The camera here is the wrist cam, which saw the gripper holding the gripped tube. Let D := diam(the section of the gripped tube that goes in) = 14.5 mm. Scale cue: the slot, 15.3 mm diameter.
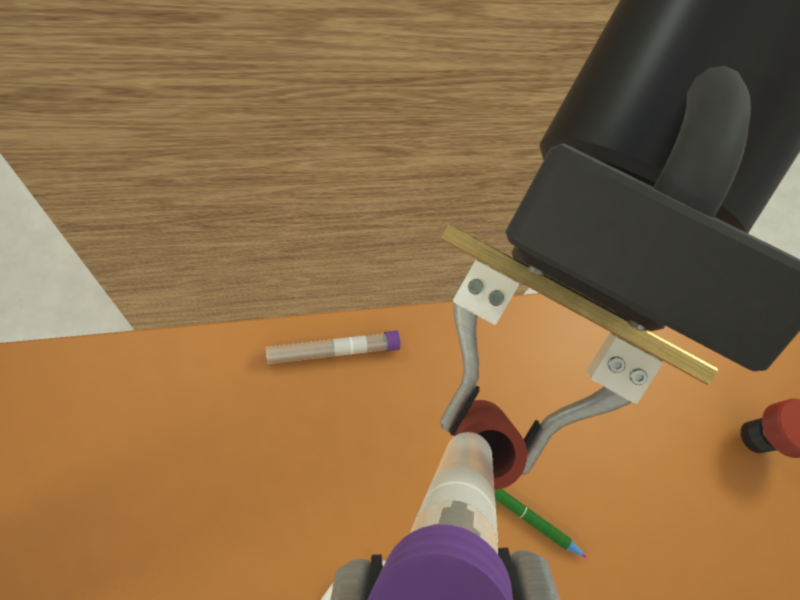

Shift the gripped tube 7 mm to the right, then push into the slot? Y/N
No. Swing the gripped tube's tail end 4° to the right, pivoting on its tip. Then make that move, and slide it straight in.

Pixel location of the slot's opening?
(491, 454)

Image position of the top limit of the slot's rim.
(491, 429)

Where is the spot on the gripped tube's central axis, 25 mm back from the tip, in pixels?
(465, 471)

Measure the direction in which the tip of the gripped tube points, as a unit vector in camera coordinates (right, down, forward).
[0.15, 0.10, 0.98]

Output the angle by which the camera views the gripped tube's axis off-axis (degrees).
10

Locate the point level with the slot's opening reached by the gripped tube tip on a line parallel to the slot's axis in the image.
(468, 452)
